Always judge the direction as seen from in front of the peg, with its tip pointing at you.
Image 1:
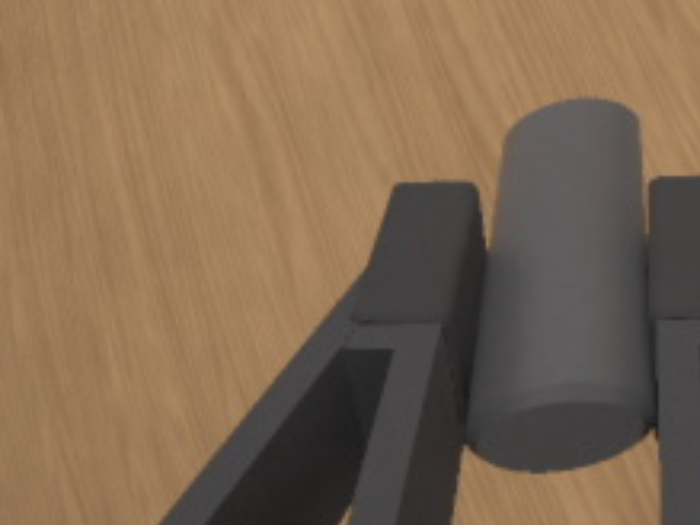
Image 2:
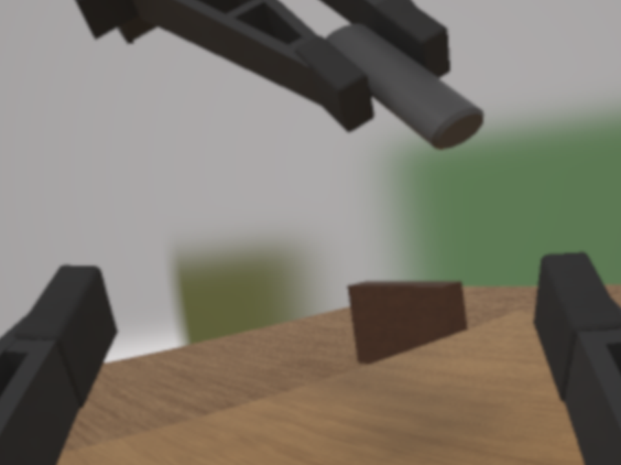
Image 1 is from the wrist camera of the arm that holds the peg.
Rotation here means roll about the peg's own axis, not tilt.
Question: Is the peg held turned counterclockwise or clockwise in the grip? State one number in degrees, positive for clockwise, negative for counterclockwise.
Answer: +14.1

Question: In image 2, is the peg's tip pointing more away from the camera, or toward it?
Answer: toward
